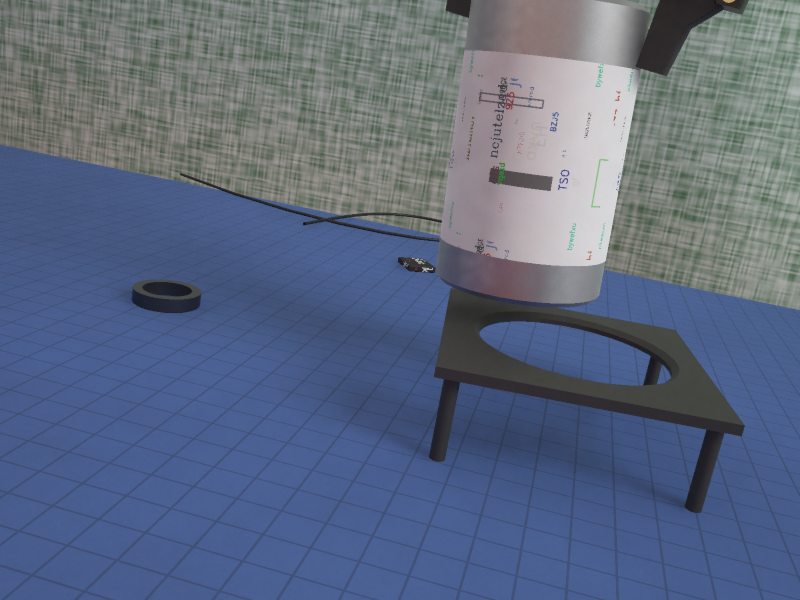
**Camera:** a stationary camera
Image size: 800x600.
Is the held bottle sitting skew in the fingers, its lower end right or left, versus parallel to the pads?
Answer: Right

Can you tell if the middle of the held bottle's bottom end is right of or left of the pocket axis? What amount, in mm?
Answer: Left, 24.4 mm

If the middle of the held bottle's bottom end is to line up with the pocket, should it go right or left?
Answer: Right

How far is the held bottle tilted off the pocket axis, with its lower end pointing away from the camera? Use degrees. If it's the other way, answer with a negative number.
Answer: -1

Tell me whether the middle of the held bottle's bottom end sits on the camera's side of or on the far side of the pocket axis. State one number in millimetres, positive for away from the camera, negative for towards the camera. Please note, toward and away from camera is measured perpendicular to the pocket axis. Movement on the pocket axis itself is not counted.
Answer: 17.5

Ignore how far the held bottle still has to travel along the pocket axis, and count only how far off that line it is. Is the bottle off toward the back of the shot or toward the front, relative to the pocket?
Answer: Toward the back

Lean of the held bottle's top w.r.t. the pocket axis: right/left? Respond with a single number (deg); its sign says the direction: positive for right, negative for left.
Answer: -3

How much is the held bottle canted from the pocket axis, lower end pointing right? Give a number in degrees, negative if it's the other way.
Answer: 3

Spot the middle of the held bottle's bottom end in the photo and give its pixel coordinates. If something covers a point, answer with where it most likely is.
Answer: (515, 285)

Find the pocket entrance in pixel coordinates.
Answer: (575, 344)

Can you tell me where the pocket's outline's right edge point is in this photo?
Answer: (672, 366)

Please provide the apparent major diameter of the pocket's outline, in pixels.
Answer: 197 px

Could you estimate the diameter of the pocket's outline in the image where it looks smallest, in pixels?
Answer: 55 px

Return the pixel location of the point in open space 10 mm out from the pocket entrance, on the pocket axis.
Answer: (581, 316)

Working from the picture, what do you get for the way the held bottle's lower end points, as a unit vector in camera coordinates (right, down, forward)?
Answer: [-0.12, 0.96, 0.25]

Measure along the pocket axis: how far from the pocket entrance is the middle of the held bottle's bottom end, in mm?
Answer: 11.6 mm

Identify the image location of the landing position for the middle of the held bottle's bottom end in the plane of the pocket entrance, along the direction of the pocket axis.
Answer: (509, 316)
